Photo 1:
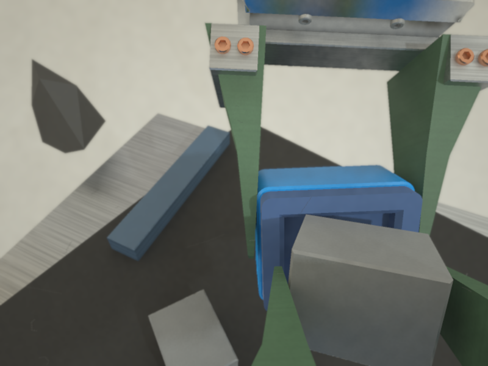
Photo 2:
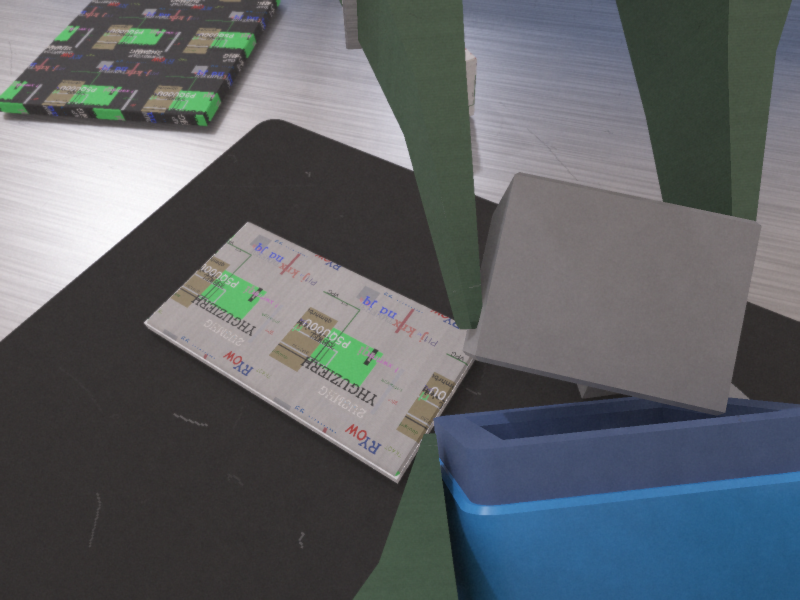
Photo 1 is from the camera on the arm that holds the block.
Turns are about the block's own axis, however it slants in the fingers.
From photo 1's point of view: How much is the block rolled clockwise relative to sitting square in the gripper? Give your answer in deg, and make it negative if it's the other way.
6
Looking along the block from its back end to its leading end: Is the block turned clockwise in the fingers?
Yes
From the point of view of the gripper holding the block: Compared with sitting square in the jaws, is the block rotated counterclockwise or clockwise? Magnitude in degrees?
Clockwise, 6°
